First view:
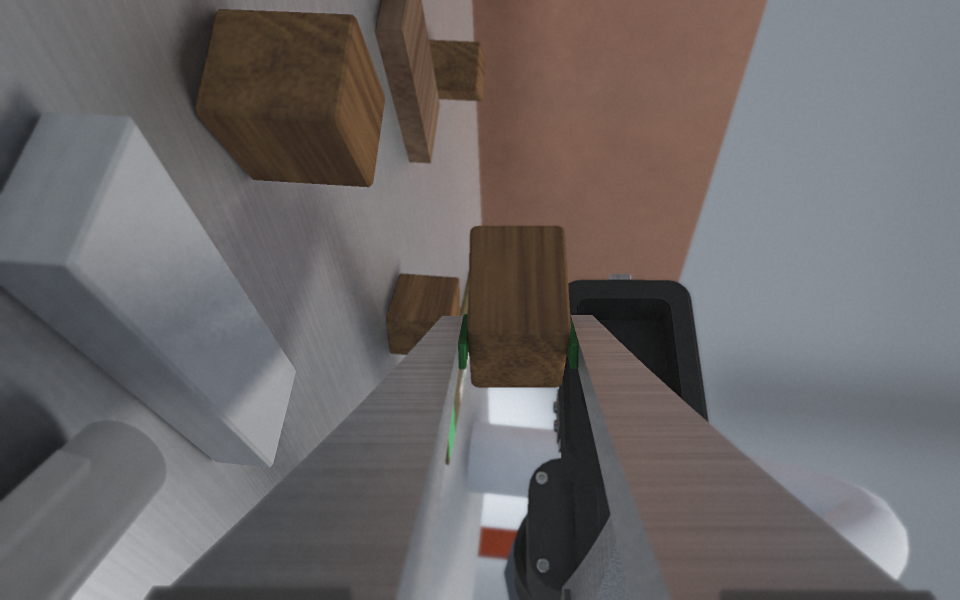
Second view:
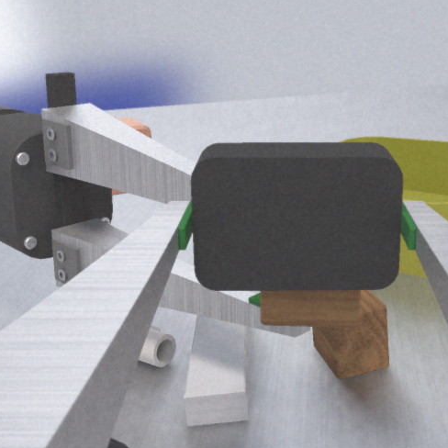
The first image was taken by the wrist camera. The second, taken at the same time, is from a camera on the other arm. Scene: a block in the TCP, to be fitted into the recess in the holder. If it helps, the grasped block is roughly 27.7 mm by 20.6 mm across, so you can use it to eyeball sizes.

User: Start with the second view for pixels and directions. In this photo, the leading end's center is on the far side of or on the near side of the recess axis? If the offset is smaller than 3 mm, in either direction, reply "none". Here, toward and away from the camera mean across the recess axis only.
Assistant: far side
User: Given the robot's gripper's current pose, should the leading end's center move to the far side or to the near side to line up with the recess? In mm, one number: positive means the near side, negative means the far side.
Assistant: 26.6
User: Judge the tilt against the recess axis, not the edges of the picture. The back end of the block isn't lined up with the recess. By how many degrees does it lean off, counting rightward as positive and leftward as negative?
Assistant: +3°
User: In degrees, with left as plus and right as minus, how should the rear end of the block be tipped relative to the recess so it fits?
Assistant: +3°
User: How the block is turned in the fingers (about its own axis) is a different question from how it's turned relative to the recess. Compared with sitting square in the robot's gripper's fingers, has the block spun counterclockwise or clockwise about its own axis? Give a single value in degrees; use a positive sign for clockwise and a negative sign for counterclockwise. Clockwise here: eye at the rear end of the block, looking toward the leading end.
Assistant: 0
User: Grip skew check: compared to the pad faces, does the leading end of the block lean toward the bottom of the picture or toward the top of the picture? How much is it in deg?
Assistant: Can't tell exactly from this view: probably between 28° up and 6° down. I'd look again from closer, or from another side.
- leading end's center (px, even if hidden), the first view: (515, 336)
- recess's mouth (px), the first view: (627, 352)
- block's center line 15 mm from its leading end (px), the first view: (517, 300)
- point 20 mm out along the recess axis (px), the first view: (640, 310)
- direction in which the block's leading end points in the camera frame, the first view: [0.02, 0.55, 0.83]
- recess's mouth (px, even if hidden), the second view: (305, 206)
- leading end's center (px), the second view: (310, 293)
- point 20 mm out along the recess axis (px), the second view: (303, 185)
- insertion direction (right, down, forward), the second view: [0.02, 0.27, -0.96]
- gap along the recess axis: 5.0 mm
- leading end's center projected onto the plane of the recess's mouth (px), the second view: (311, 301)
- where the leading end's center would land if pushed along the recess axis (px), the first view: (515, 345)
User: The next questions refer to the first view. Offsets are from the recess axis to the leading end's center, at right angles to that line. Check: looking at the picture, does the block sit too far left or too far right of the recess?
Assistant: Too far left
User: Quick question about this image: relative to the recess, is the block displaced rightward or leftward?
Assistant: It's displaced leftward.
